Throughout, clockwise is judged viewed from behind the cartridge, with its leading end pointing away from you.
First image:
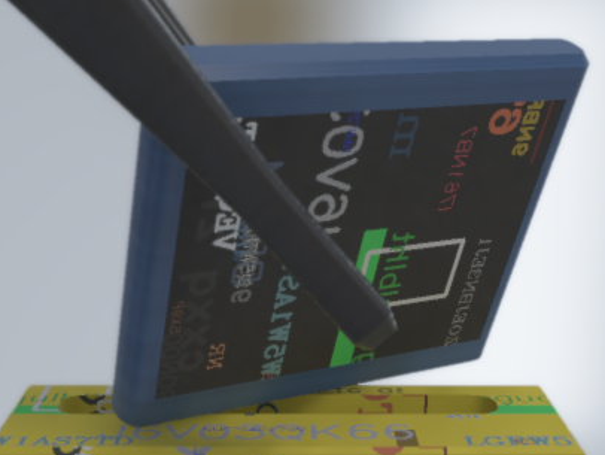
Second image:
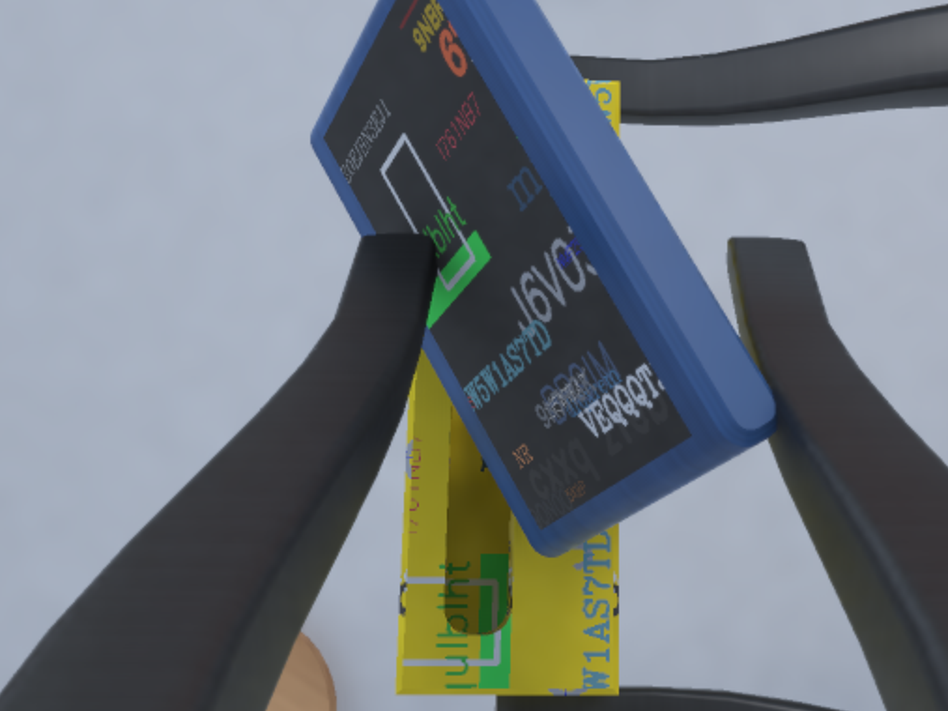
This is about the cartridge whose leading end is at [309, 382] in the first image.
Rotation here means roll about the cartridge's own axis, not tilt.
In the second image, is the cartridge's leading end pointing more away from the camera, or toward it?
Away
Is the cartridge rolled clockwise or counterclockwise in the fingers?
Counterclockwise
